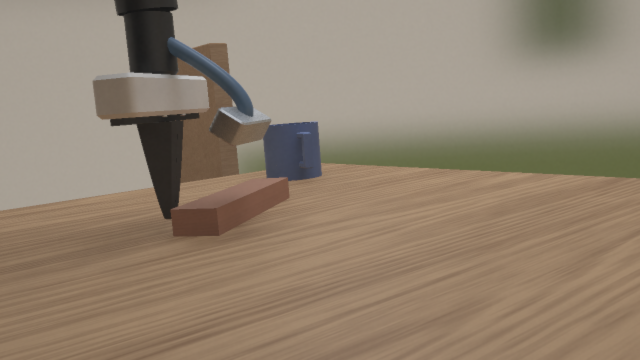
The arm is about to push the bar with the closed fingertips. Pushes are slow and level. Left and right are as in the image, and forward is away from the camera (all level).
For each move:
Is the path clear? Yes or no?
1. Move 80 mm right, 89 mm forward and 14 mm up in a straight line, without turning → No
